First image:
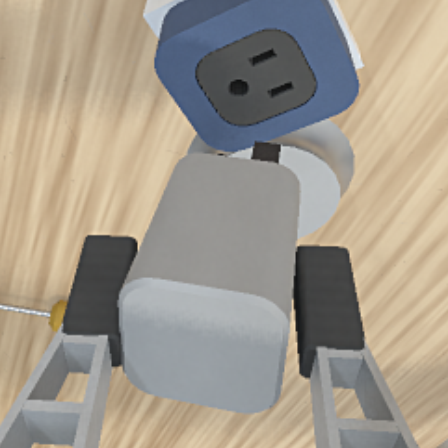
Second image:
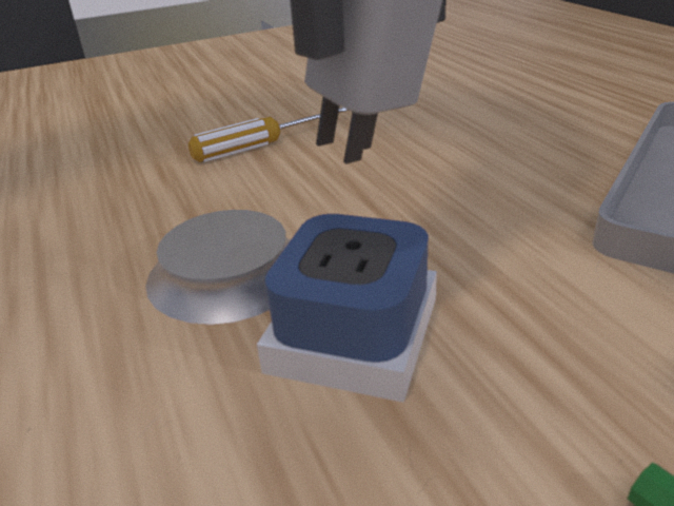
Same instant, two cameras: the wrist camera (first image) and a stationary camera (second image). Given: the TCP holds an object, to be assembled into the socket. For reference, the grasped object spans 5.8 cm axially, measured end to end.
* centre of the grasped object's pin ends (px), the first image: x=245, y=163
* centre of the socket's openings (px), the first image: x=256, y=80
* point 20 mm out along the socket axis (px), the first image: x=257, y=121
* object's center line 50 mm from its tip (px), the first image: x=208, y=316
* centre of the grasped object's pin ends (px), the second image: x=350, y=150
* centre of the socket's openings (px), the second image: x=348, y=254
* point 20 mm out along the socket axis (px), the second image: x=345, y=202
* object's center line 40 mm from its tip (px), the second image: x=374, y=16
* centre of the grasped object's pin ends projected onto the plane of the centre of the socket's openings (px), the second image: x=355, y=249
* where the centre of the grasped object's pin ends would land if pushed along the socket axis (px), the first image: x=244, y=81
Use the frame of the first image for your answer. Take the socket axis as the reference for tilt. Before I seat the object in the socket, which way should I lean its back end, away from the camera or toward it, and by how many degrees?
Away from the camera, by 10 degrees.
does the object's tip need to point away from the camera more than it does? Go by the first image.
no
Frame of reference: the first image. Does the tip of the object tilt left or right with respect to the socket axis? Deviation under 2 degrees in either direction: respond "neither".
right
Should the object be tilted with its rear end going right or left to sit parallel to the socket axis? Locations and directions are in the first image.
right
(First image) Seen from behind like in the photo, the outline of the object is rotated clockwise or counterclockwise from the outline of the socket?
clockwise
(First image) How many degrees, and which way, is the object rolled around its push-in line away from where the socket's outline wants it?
30° clockwise.
